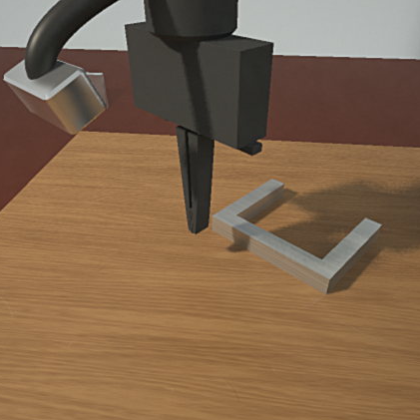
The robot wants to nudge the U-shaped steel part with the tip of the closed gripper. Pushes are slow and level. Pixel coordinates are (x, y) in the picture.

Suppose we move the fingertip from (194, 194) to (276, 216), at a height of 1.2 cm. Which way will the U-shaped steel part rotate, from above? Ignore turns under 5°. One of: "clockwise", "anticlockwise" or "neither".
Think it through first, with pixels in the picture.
In the picture, it goes mostly right.
The center of mass is at (286, 233).
The push's line passes above the center of mass.
Pushing right, above the center of mass, turns it clockwise.
Answer: clockwise
